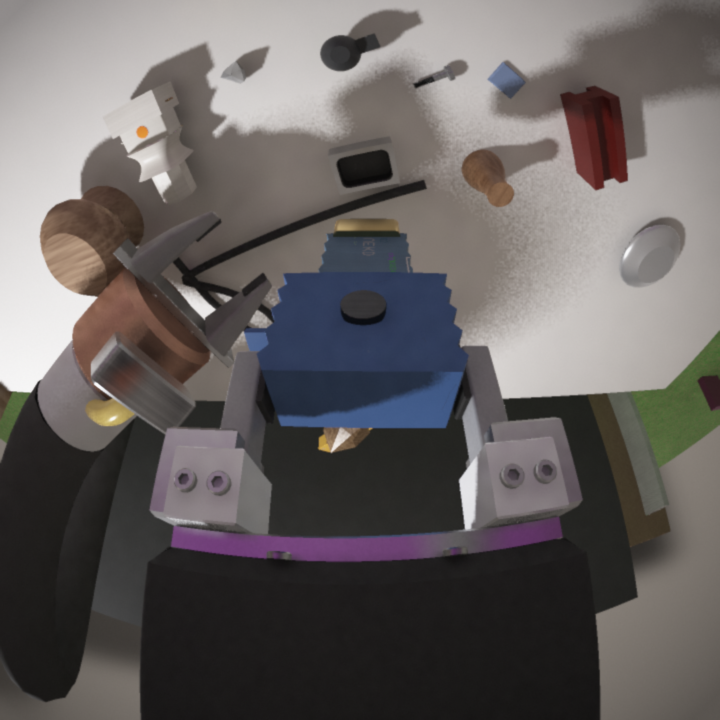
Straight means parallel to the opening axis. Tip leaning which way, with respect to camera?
Away from the camera.
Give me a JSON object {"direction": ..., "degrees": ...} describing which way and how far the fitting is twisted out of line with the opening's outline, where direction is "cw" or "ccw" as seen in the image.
{"direction": "cw", "degrees": 12}
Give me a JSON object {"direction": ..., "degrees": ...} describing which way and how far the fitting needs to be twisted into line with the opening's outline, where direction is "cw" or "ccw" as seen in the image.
{"direction": "ccw", "degrees": 12}
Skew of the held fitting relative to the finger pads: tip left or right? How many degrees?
Right, 2 degrees
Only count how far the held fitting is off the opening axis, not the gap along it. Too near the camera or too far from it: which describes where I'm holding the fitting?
Too far from it.
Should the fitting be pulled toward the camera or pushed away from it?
pulled
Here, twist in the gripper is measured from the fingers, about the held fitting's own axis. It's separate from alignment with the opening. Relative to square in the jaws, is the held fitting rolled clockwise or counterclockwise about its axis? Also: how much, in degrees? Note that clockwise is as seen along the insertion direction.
0 degrees
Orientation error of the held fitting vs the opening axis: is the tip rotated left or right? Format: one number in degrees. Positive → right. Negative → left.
2
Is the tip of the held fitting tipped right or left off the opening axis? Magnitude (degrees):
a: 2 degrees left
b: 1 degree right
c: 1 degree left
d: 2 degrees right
d
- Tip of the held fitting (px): [367, 234]
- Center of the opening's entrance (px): [364, 169]
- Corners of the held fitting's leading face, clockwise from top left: [336, 218], [397, 218], [395, 250], [338, 250]
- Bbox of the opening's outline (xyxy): [336, 150, 392, 188]
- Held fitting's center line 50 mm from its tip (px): [365, 304]
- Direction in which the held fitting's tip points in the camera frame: [0.03, -0.73, 0.68]
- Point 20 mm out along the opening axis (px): [365, 182]
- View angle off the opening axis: 22 degrees
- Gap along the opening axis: 70.5 mm
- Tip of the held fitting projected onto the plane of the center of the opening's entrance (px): [363, 172]
